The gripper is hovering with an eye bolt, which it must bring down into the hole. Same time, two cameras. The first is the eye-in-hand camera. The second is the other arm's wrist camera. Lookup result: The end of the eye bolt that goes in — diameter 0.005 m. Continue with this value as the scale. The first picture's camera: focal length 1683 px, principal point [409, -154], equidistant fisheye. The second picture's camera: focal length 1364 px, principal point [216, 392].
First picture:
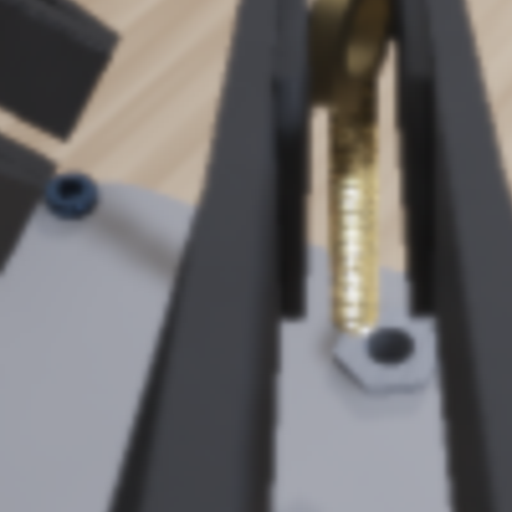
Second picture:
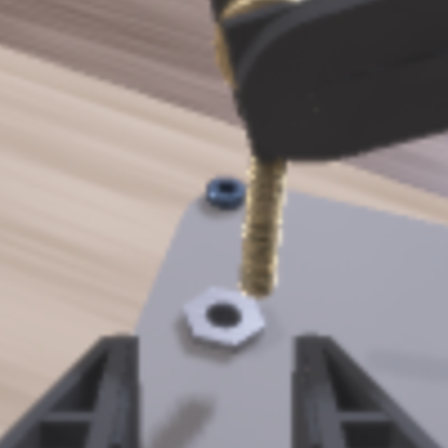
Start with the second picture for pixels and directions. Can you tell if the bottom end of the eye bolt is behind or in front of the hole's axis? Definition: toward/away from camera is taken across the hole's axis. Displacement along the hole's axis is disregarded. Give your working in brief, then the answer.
The second picture: bottom at [256, 288], hole at [223, 315]
The first picture: bottom at [354, 318], hole at [389, 346]
Let g be the gap along the axis, d the offset away from the second picture's camera, and s the offset to the right in the second picture
s ≈ 4.0 mm
In the second picture it looks 4.3 mm out along the axis: 0.73 g + 0.69 d - 0.01 s = 4.3
In the first picture it looks -3.6 mm across the axis (right is positive): 0.96 d - 0.26 s = -3.6
Solving: g = 8.5 mm, d = -2.7 mm
Final answer: In front
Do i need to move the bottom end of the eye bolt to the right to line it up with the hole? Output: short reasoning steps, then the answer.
Bottom at [256, 288], hole at [223, 315]
Gap along the axis ≈ 8.4 mm
Pushed straight in, it lands at [249, 332]
Its miss has a component of 28.0 px to the right
Scale that way ≈ 6.98 px/mm
Offset = 28.0 / 6.98 = 4.0 mm
Final answer: No
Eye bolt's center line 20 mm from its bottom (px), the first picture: [353, 177]
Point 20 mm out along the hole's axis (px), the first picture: [390, 219]
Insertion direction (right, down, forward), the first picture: [-0.01, 0.83, 0.56]
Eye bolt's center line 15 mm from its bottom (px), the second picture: [264, 203]
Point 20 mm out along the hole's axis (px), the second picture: [237, 206]
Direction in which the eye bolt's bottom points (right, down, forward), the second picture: [-0.05, 0.69, 0.73]
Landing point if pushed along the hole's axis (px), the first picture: [355, 368]
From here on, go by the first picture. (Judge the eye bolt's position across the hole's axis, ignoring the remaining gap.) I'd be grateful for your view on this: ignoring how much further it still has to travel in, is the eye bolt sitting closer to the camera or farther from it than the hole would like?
closer
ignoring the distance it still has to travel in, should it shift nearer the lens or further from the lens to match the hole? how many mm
further from the lens, 3.1 mm
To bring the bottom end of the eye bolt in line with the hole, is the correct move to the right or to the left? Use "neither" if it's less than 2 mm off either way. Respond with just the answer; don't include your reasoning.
Right
